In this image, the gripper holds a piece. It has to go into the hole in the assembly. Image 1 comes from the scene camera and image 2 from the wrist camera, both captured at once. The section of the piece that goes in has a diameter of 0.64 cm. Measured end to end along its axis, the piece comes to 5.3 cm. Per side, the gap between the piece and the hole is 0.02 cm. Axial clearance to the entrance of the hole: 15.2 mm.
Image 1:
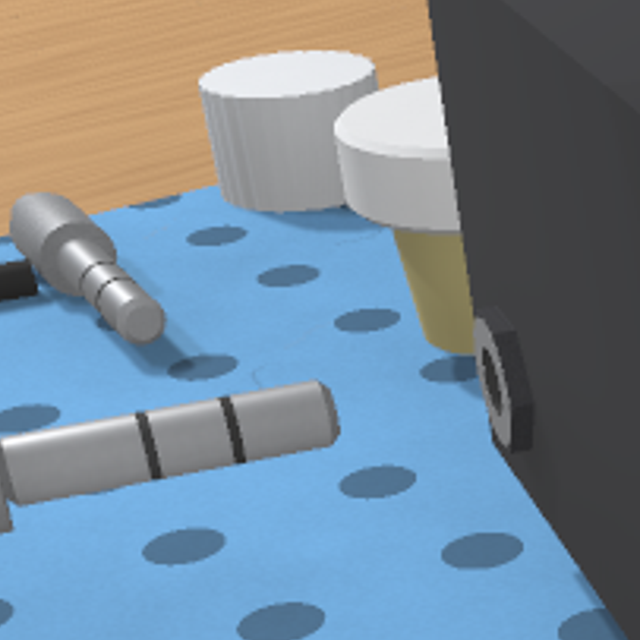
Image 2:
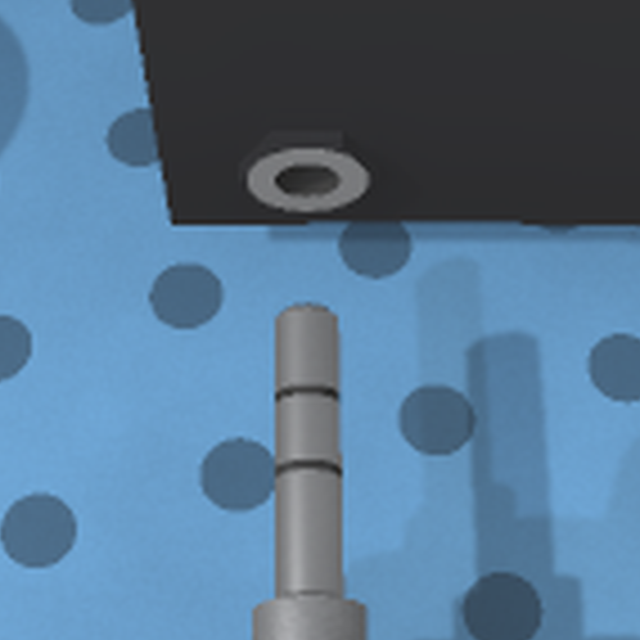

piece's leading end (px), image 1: [333, 411]
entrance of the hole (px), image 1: [492, 381]
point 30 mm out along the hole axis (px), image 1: [173, 442]
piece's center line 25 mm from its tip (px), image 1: [56, 463]
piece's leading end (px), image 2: [306, 312]
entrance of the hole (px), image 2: [307, 180]
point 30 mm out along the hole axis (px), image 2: [310, 453]
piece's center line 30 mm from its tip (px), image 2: [309, 609]
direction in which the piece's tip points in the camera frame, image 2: [-0.02, -0.94, 0.34]
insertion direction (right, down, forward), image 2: [-0.02, -0.94, 0.33]
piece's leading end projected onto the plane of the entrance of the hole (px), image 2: [305, 180]
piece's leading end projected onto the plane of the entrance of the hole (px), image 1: [491, 381]
